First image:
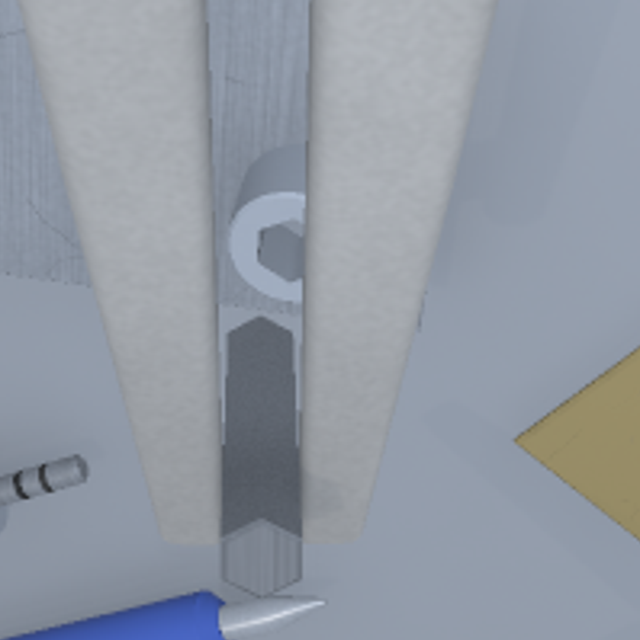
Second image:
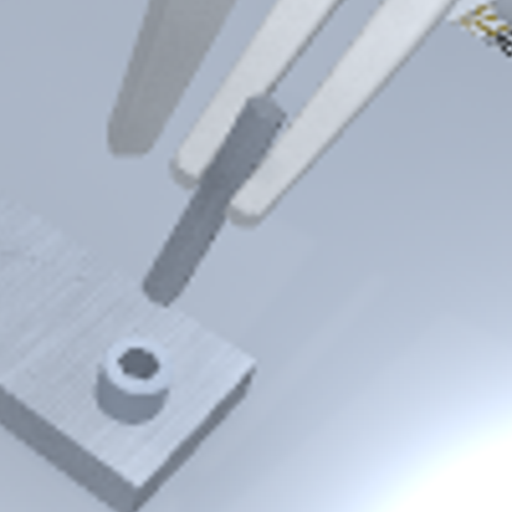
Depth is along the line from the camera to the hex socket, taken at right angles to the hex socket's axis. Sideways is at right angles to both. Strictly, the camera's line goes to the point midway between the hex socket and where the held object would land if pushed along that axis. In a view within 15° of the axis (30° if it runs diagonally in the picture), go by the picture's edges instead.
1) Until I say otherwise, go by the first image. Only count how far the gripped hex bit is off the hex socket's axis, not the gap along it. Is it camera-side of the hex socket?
Yes.
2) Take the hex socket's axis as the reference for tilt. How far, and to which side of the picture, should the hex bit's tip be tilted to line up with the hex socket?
6° to the right
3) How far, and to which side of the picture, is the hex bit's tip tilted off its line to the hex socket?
6° to the left
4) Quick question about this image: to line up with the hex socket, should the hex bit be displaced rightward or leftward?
It should be displaced rightward.
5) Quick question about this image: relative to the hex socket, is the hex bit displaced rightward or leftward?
It's displaced leftward.
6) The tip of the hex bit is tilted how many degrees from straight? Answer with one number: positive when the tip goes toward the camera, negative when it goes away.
-16°
